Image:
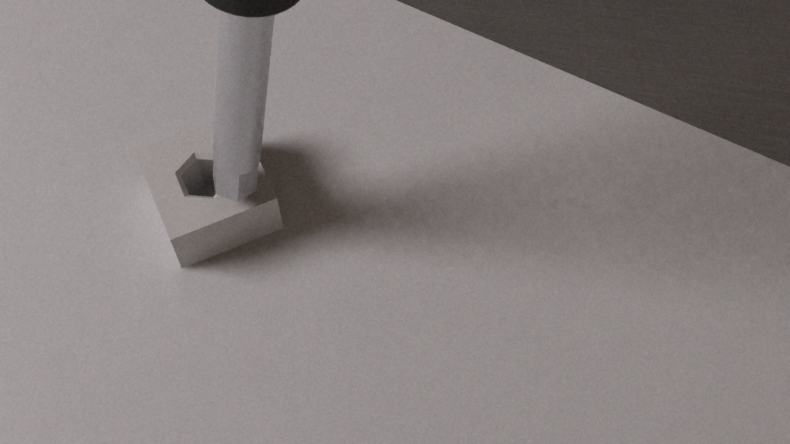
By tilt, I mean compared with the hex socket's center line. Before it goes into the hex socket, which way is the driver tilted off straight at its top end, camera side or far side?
Far side
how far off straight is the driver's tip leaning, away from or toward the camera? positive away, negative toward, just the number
-3°
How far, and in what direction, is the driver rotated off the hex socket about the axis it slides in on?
13 degrees clockwise
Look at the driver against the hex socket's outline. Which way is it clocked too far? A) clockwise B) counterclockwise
A
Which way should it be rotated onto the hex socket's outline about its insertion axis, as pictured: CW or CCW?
CCW
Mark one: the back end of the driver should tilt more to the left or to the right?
left
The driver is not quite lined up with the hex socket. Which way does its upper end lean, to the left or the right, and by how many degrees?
To the right, 12°
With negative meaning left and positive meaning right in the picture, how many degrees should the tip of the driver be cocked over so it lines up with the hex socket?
12°
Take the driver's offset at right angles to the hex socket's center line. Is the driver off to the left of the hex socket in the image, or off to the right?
It's off to the right.
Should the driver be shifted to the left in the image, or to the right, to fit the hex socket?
It should be shifted to the left.
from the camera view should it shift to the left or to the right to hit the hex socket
to the left
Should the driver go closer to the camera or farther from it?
Farther
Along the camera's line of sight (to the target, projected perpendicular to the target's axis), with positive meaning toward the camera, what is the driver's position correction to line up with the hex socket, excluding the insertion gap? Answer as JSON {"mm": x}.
{"mm": -6}
